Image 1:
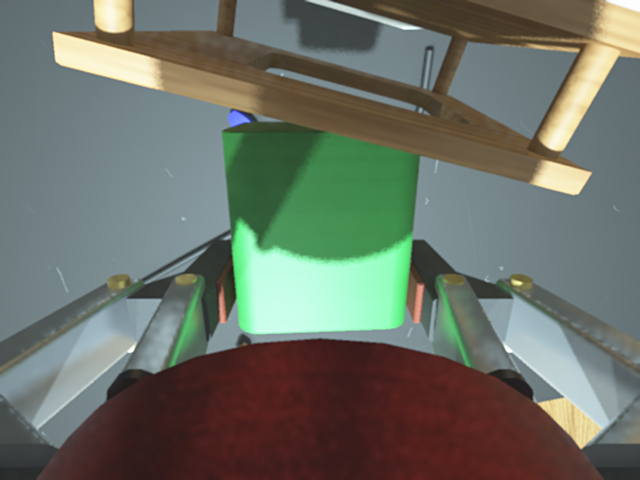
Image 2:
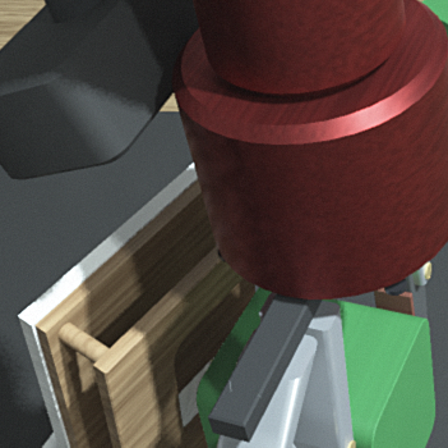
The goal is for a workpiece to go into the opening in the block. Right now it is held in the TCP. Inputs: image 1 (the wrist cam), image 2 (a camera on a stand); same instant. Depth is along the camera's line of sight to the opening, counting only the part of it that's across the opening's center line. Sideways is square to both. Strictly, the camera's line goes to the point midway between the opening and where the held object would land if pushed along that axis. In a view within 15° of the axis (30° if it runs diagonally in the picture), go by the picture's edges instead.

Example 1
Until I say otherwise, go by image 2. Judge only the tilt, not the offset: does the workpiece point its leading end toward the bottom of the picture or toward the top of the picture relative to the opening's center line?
Down
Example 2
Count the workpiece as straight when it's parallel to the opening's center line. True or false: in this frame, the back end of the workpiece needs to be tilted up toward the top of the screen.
False
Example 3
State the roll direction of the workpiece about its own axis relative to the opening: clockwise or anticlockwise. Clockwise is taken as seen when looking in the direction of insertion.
Clockwise
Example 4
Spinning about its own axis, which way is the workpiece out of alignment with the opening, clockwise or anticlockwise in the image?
It's out clockwise.
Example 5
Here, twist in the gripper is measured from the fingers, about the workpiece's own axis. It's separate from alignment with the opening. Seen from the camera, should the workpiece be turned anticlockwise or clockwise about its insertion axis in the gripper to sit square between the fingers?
Anticlockwise
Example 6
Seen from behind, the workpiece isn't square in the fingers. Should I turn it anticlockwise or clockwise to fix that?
anticlockwise
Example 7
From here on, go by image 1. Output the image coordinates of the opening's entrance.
(351, 99)
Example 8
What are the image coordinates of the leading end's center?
(318, 125)
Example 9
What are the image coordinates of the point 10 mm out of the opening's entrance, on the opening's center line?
(340, 139)
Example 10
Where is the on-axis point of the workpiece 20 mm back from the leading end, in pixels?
(318, 198)
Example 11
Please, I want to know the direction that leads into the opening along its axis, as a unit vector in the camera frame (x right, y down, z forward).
[0.24, -0.84, -0.49]
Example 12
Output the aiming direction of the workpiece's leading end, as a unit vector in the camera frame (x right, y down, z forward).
[0.00, -0.94, -0.35]
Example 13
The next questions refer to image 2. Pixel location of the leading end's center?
(243, 386)
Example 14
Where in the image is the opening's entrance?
(231, 344)
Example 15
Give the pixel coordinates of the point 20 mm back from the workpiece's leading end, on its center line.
(306, 402)
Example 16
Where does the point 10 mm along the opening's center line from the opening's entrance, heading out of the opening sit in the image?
(258, 361)
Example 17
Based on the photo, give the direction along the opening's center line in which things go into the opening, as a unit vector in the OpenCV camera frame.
[-0.81, -0.41, 0.42]
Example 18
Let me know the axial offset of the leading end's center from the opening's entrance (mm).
9 mm
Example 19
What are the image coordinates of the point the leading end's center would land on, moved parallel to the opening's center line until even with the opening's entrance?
(218, 370)
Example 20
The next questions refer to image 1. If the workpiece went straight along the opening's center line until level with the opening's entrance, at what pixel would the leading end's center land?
(327, 89)
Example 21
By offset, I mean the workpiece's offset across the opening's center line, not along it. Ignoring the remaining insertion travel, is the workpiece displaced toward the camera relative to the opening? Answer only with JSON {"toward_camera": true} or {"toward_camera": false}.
{"toward_camera": false}
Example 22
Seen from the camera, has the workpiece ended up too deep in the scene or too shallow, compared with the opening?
Too deep
